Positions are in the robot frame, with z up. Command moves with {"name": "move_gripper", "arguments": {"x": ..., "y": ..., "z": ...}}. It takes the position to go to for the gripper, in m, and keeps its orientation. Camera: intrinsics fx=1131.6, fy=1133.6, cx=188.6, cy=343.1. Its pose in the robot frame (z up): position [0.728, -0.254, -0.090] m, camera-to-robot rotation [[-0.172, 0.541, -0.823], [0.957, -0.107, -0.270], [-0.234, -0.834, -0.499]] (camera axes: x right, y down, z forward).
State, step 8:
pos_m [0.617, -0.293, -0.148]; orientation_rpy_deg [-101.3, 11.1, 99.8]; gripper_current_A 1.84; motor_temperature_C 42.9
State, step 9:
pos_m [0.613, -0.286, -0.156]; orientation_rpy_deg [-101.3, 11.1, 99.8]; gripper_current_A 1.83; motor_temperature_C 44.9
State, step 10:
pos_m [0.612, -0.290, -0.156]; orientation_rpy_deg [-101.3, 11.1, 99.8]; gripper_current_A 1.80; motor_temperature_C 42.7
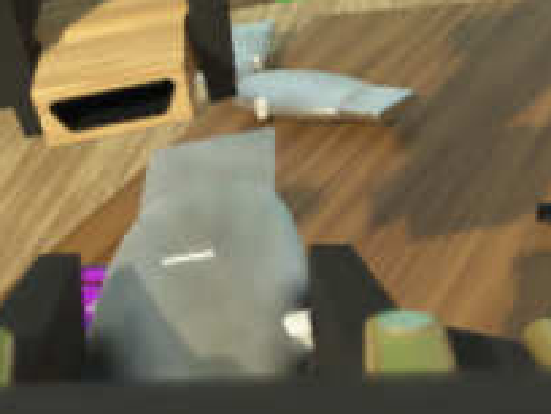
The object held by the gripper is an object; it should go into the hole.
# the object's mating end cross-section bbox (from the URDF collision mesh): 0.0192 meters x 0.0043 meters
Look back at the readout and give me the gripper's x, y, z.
[0.612, -0.290, -0.156]
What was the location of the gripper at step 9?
[0.613, -0.286, -0.156]
